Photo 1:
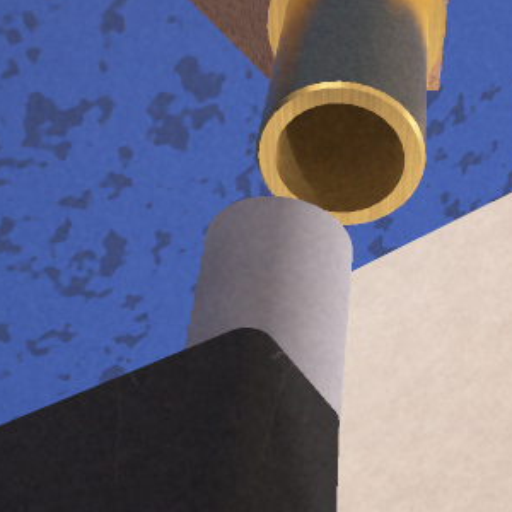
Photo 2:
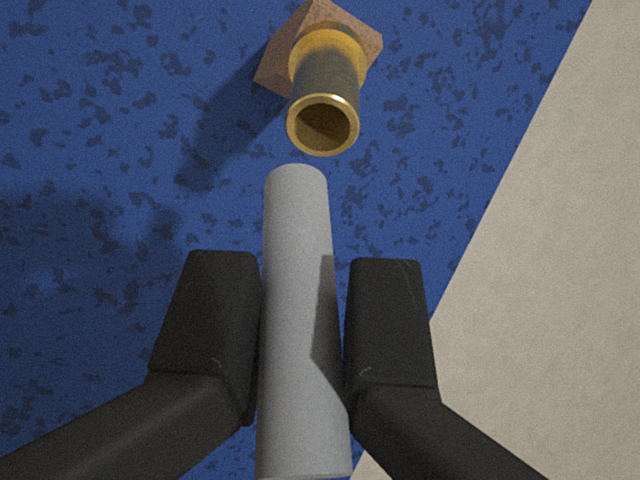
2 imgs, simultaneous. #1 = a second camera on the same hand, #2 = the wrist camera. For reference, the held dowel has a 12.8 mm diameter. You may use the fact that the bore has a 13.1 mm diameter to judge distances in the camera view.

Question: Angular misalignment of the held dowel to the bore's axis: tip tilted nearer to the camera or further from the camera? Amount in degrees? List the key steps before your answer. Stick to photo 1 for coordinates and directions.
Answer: Tip at [278, 249]
10 mm back along its center line: [266, 343]
If it were straight, that would be at [264, 332]
The difference has a component of 10.6 px further from the camera
At about 8.42 px/mm, that's 10.6 / 8.42 = 1.3 mm
Its rear end leans asin(1.3 / 10) = 7° that way, so its tip points nearer to the camera
Answer: Nearer, 7°

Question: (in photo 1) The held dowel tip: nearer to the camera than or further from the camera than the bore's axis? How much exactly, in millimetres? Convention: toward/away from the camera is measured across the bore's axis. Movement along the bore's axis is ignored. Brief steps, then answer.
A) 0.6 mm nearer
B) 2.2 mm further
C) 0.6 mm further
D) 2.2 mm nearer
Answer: Photo 1: tip at [278, 249], bore at [339, 160]
Photo 2: tip at [295, 186], bore at [321, 128]
Let g be the gap along the axis, d the offset away from photo 1's camera, and s the offset to the right in photo 1
s ≈ -4.4 mm
In photo 1 it looks 7.9 mm out along the axis: 0.59 g + 0.81 d + 0.03 s = 7.9
In photo 2 it looks -4.3 mm across the axis (right is positive): 0.84 d + 0.55 s = -4.3
Solving: g = 16.7 mm, d = -2.2 mm
Answer: D

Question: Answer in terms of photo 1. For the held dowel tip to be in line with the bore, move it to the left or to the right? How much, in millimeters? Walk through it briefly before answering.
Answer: Tip at [278, 249], bore at [339, 160]
Gap along the axis ≈ 16.8 mm
Pushed straight in, it lands at [298, 135]
Its miss has a component of 43.8 px to the left
Scale that way ≈ 10.03 px/mm
Offset = 43.8 / 10.03 = 4.4 mm
Answer: Right, 4.4 mm
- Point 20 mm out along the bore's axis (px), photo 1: [322, 300]
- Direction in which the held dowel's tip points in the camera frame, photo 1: [0.09, -0.84, 0.53]
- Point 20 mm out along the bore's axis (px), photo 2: [316, 190]
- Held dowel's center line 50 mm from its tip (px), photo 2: [304, 466]
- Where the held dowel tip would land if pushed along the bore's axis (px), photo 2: [302, 135]

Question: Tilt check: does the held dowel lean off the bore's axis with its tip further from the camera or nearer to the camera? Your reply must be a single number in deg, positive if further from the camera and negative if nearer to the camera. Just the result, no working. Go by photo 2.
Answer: -2

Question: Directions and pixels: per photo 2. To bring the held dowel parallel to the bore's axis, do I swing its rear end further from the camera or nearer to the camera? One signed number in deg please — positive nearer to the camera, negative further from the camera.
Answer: 2
